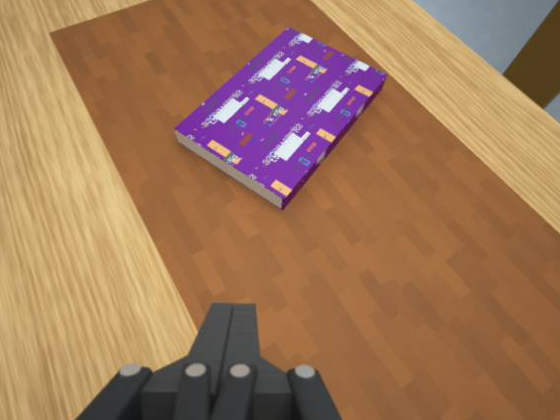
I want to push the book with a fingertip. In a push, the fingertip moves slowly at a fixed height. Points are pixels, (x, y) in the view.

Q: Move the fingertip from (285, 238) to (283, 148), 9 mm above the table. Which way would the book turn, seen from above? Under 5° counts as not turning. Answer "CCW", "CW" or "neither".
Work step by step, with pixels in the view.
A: In the view, it goes mostly up.
The center of mass is at (286, 107).
The push's line passes through the center of mass.
Pushing up, through the center of mass, slides it with almost no turn.
Answer: neither
